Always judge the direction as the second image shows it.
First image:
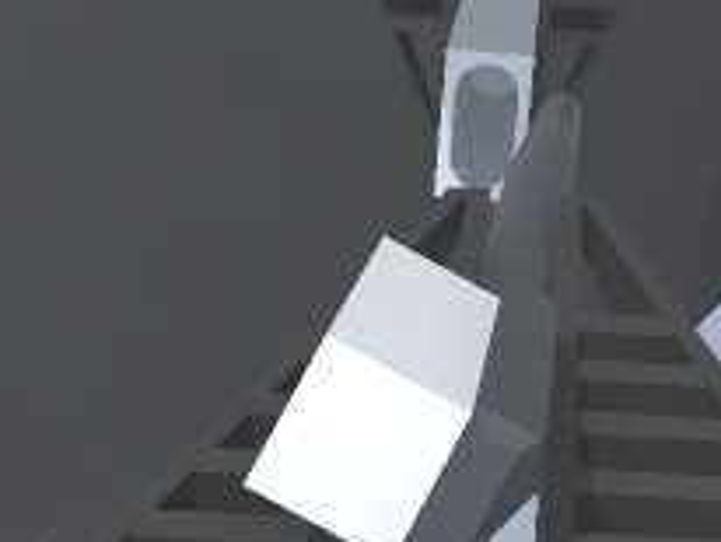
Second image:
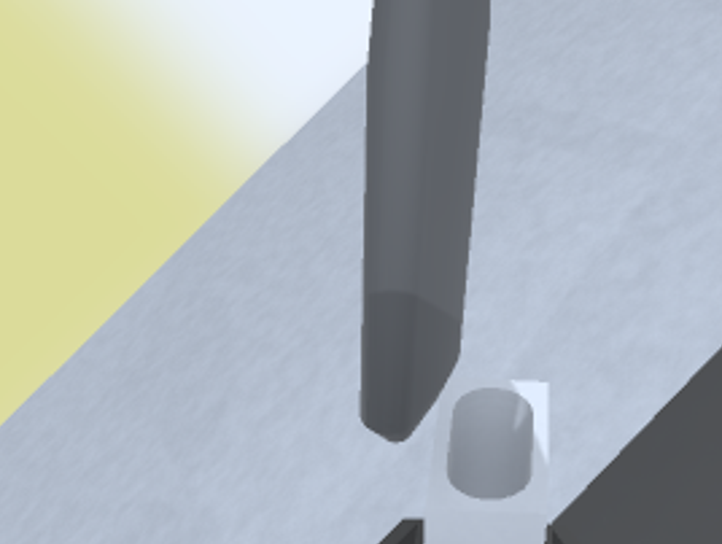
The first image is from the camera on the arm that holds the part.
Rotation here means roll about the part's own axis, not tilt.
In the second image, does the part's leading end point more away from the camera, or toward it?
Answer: away

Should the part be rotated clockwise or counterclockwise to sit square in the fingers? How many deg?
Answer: counterclockwise, 24°

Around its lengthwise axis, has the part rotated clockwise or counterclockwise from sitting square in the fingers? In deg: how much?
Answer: clockwise, 24°
